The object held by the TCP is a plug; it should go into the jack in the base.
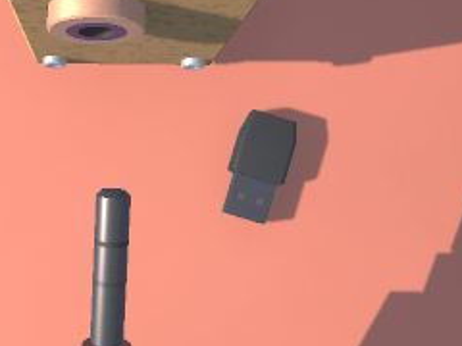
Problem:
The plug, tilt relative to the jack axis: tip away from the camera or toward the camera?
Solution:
toward

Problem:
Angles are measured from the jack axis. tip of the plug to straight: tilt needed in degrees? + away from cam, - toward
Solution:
+11°

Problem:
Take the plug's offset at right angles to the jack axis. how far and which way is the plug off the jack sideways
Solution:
3.5 mm right

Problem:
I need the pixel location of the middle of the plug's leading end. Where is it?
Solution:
(113, 190)

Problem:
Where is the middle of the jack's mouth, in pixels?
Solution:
(96, 32)

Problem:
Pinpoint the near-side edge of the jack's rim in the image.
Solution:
(96, 26)

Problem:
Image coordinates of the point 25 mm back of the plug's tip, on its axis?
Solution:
(107, 320)

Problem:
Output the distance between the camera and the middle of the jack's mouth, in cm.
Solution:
11.4 cm

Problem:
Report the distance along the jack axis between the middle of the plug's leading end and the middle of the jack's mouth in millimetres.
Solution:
28.6 mm

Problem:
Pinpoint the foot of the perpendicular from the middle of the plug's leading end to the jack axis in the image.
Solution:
(94, 189)

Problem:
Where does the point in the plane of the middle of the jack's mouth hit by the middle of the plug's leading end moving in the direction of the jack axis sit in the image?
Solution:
(115, 33)

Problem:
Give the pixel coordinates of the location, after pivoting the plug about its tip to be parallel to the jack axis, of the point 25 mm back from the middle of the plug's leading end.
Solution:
(112, 328)
